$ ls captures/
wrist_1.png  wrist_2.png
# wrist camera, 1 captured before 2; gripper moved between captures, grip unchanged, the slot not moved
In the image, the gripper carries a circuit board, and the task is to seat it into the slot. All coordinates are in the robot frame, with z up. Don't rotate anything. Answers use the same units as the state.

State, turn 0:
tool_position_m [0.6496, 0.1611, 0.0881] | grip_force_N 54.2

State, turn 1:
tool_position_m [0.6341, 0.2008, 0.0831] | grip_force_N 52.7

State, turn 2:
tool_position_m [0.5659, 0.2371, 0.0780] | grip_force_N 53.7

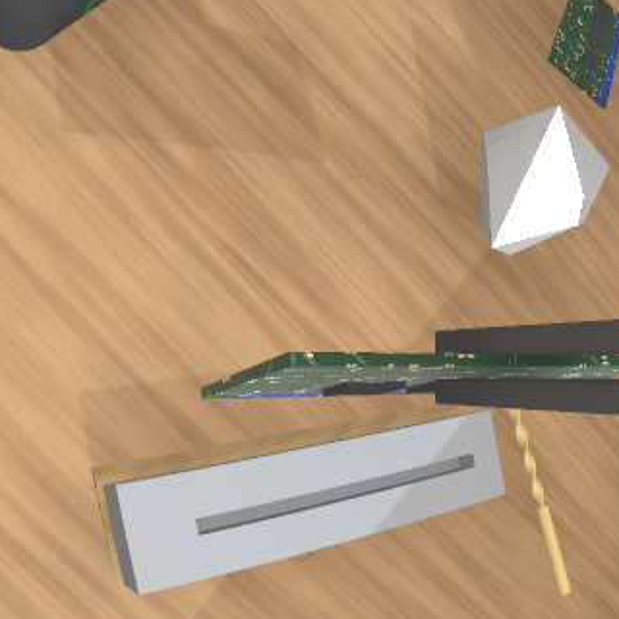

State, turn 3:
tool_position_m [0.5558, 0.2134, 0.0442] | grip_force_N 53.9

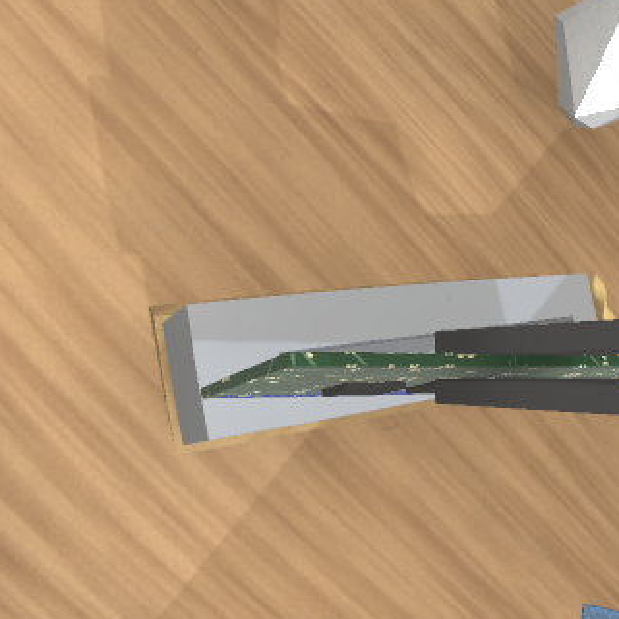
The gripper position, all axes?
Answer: [0.5558, 0.2134, 0.0442]

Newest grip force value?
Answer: 53.9 N

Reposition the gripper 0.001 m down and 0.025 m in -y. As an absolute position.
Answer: [0.5558, 0.1884, 0.0432]

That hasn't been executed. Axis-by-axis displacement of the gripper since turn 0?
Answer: [-0.0938, 0.0523, -0.0439]
